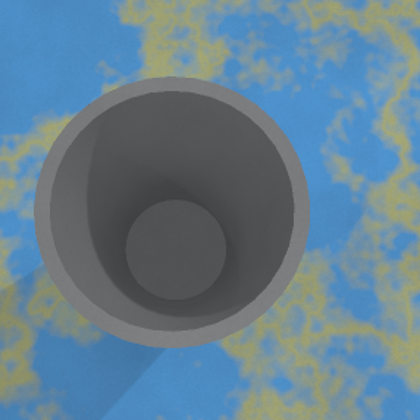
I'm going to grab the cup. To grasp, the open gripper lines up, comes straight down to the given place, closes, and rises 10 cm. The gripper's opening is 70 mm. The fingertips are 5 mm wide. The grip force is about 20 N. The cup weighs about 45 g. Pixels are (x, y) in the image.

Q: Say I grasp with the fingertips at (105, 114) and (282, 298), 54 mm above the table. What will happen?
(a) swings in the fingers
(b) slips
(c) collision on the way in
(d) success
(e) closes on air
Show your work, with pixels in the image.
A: Way in: clear.
The fingers overlap it by 29 mm from their tips.
Width at the pads: 56 mm
Once gripped, the pads press on it about 15° from head-on.
Weight: about 45 g
Center of mass: (174, 234), 8 mm horizontally from the middle of where it's gripped
The pads can hold that.
Answer: d
